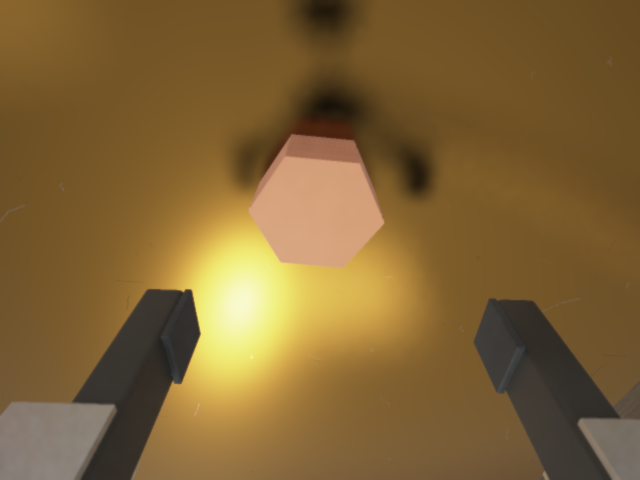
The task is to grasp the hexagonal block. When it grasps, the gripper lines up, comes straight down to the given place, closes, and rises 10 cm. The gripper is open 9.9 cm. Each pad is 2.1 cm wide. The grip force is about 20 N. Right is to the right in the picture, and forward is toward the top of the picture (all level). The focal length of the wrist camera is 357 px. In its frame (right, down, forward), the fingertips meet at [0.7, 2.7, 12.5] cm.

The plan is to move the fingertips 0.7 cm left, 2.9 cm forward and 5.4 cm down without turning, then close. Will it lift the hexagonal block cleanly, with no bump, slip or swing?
Yes.
